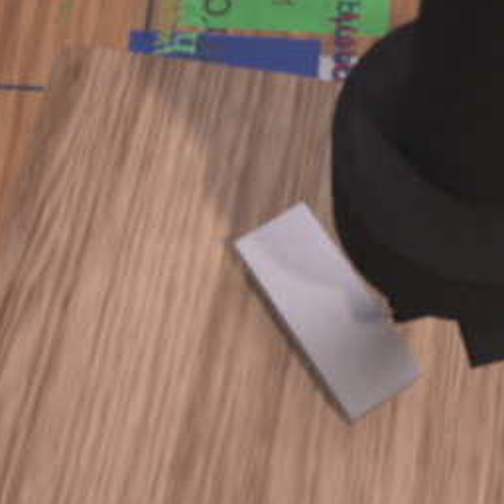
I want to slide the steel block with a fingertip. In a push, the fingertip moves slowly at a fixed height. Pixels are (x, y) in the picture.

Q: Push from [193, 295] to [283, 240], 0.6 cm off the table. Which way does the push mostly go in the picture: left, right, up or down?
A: right

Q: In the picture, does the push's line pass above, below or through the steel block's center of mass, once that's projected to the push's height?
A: Above it

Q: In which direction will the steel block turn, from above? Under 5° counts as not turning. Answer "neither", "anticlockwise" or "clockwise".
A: clockwise
